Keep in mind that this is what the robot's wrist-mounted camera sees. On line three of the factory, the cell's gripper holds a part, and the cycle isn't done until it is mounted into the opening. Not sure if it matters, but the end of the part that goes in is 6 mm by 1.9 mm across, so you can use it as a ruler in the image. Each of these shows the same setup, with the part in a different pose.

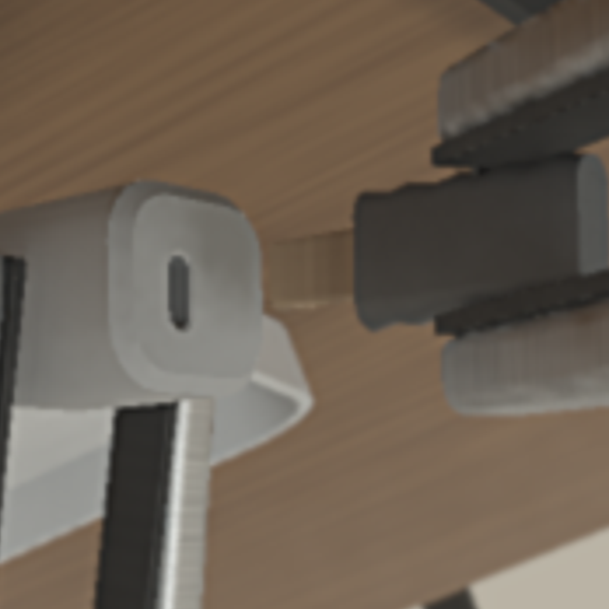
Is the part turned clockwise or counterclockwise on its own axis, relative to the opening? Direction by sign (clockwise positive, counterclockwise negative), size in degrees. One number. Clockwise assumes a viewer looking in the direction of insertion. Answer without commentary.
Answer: 0
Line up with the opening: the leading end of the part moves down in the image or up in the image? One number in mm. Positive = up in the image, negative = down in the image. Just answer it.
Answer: 0.0
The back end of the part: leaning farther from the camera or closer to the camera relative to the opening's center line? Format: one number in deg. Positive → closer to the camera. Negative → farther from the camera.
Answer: 0
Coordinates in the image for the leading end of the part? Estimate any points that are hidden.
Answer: (276, 276)
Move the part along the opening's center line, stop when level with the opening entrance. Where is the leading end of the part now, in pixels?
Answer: (181, 291)
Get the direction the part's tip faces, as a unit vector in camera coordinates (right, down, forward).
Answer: [-0.74, 0.02, 0.68]
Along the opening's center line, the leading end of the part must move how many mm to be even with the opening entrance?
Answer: 11.5 mm

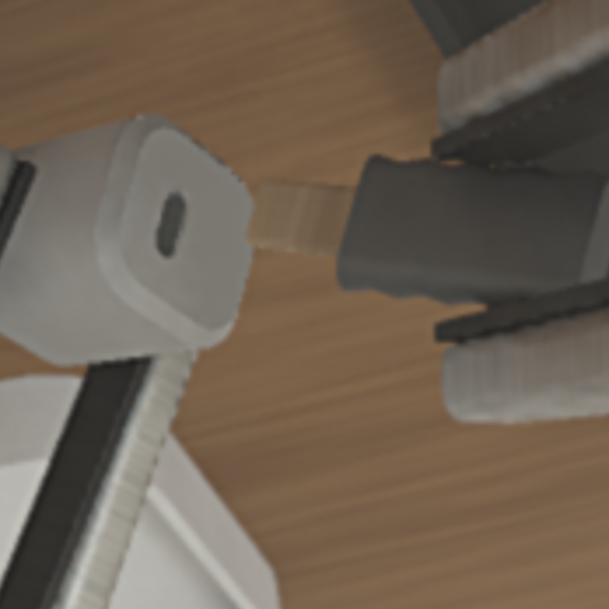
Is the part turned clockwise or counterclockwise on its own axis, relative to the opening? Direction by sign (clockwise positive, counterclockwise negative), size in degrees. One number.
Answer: -7
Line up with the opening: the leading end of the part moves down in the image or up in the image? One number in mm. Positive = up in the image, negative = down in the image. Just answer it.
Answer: 0.6
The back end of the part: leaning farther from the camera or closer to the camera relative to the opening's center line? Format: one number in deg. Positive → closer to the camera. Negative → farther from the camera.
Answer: -5
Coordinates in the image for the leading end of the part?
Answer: (258, 213)
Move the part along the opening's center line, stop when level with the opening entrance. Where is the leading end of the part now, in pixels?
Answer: (122, 239)
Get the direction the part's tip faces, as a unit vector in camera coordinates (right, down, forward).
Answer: [-0.81, -0.19, 0.55]
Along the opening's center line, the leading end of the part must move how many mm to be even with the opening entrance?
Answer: 16.8 mm
